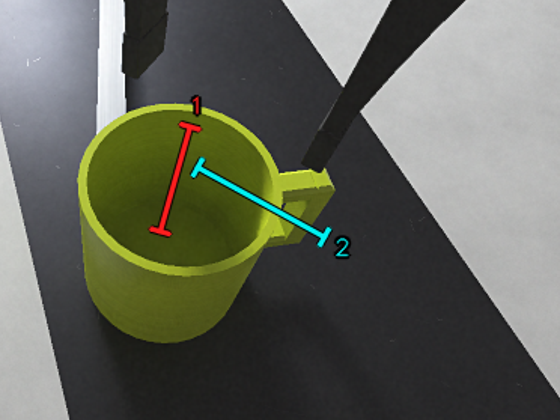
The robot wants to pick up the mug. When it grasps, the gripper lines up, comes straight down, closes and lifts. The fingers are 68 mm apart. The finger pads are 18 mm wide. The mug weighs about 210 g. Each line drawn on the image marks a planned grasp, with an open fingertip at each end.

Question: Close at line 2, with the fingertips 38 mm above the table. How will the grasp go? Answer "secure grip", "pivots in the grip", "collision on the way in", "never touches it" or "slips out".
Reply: collision on the way in
